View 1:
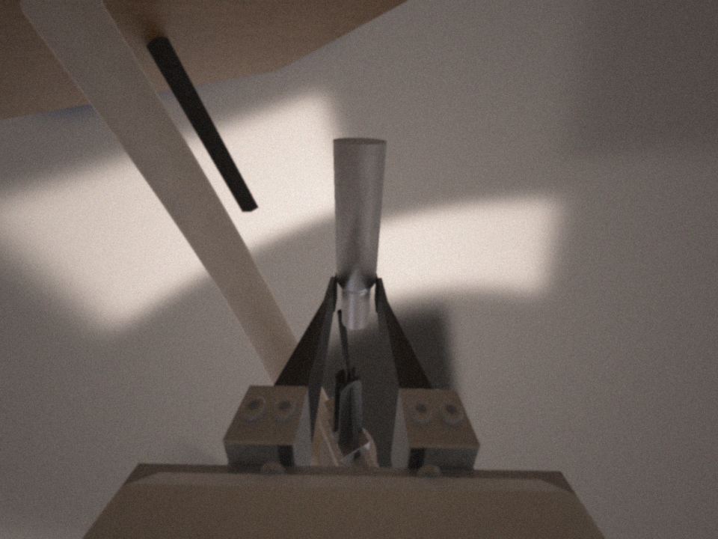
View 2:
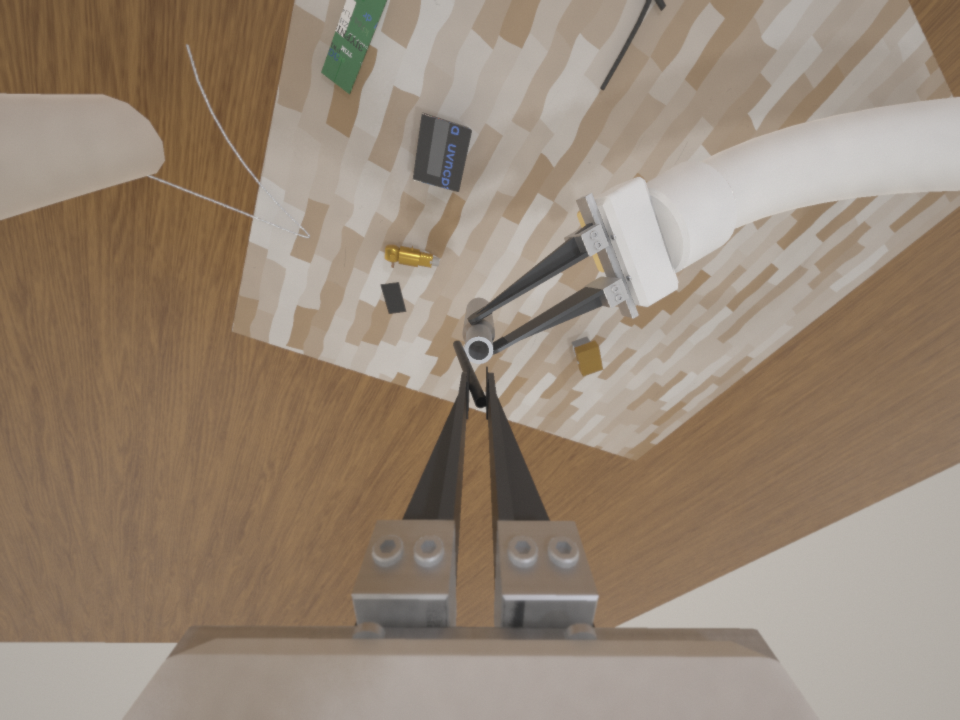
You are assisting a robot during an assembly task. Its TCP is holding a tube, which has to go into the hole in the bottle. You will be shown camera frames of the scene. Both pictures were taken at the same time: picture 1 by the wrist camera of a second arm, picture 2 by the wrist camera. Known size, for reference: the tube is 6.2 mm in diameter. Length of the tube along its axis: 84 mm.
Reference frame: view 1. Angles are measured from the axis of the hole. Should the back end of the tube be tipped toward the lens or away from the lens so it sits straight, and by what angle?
Away from the lens, 10°
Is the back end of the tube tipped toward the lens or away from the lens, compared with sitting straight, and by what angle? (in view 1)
Toward the lens, 10°
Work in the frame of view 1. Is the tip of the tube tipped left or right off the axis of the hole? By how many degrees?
5° left
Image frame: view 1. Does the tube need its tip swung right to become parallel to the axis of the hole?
yes
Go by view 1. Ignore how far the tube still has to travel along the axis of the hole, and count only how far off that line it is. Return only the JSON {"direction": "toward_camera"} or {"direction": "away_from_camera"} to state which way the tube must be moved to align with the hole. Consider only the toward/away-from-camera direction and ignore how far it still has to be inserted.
{"direction": "toward_camera"}
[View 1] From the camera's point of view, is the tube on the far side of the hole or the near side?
The far side
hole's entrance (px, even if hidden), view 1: [355, 319]
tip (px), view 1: [340, 311]
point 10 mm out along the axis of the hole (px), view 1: [355, 329]
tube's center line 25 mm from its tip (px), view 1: [343, 336]
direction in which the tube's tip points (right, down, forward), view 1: [-0.07, -0.92, -0.40]
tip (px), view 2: [457, 344]
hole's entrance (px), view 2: [478, 350]
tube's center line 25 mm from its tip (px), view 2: [462, 357]
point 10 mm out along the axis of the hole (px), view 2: [478, 355]
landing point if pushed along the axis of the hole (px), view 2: [457, 343]
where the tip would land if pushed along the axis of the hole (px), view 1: [340, 309]
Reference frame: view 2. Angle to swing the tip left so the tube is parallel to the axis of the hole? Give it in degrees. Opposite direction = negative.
-11
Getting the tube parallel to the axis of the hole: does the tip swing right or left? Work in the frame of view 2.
right
